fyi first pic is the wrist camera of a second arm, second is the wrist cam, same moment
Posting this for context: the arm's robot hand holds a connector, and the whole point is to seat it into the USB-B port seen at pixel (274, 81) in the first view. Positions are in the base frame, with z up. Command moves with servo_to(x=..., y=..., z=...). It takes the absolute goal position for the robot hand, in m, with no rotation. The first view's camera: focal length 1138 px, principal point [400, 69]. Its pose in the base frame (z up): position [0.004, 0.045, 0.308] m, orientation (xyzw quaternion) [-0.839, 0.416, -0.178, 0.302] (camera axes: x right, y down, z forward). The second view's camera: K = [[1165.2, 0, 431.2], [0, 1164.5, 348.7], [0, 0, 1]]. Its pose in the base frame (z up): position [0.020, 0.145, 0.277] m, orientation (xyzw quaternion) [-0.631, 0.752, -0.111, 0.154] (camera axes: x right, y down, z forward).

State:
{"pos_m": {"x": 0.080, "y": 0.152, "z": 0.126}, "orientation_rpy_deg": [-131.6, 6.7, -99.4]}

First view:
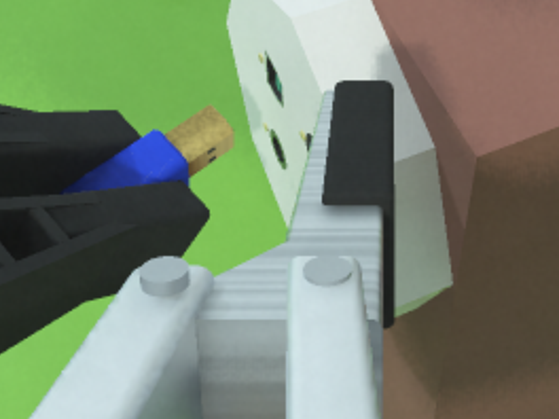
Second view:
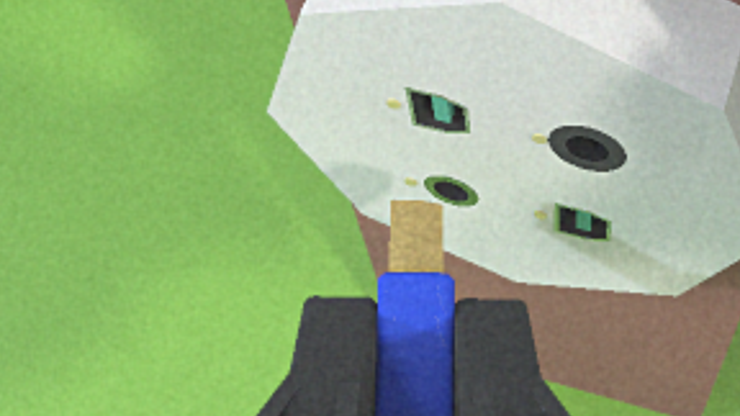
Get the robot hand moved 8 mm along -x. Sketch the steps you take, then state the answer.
Now at {"x": 0.080, "y": 0.152, "z": 0.126}
Move by {"x": -0.008, "y": 0.000, "z": 0.000}
x: 0.080 - 0.008 = 0.072
y: 0.152 + 0.000 = 0.152
z: 0.126 + 0.000 = 0.126
Answer: servo_to(x=0.072, y=0.152, z=0.126)
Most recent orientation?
[-131.6, 6.7, -99.4]
